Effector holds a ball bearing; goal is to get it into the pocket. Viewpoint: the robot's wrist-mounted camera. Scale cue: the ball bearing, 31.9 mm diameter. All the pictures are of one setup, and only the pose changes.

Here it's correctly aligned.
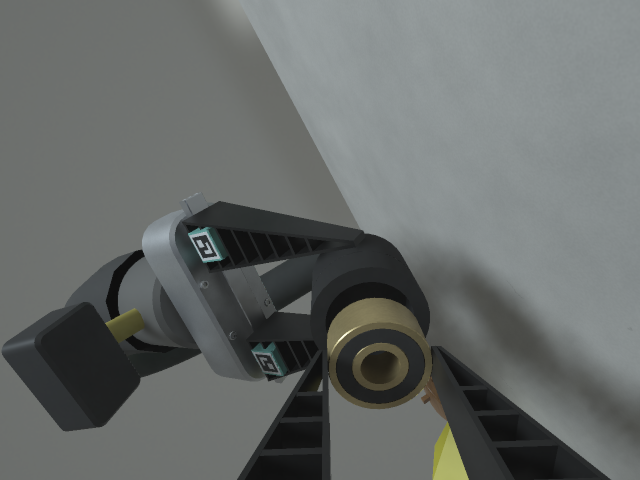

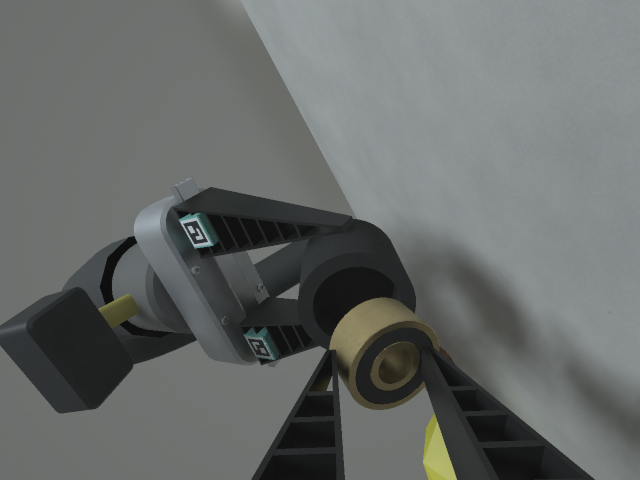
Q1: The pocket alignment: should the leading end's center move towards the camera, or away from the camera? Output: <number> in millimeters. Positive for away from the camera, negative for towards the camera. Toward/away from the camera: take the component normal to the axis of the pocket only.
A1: -4.5
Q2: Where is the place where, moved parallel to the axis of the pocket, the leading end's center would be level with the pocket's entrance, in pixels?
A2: [368, 315]
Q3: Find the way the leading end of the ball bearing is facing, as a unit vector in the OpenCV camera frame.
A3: [-0.35, -0.31, 0.88]
